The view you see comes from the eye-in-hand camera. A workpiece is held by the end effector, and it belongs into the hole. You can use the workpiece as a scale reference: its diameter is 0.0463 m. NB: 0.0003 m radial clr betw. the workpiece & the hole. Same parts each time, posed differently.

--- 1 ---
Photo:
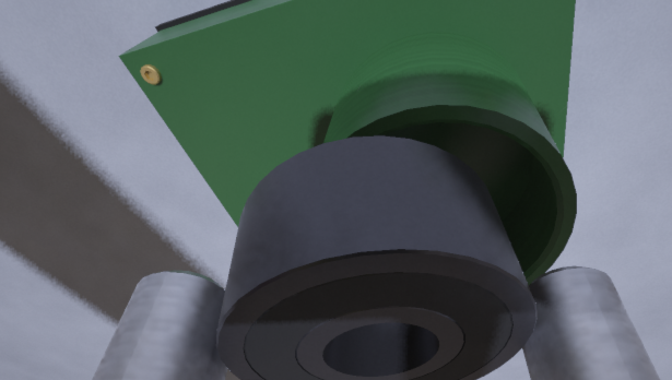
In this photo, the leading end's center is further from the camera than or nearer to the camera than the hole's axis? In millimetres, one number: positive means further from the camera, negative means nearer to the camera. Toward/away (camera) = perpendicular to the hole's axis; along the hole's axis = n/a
-2.8
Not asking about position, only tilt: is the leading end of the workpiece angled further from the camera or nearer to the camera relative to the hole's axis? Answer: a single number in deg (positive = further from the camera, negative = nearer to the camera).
-5
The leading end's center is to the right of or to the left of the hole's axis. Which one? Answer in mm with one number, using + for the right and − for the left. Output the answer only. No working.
-12.4
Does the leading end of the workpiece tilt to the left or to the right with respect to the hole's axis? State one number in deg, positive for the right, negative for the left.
-8
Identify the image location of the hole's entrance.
(435, 236)

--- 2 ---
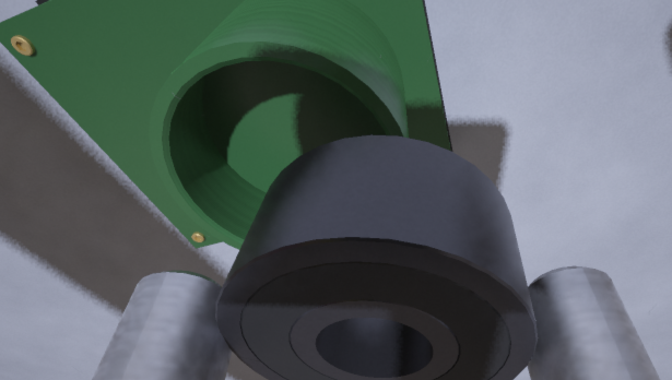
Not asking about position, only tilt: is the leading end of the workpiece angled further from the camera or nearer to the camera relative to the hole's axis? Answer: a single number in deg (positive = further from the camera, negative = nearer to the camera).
-1
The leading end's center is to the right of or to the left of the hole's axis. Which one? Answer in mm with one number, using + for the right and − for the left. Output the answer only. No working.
+21.1
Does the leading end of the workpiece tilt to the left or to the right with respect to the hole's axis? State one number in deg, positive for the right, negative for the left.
+4
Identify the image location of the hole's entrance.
(286, 180)
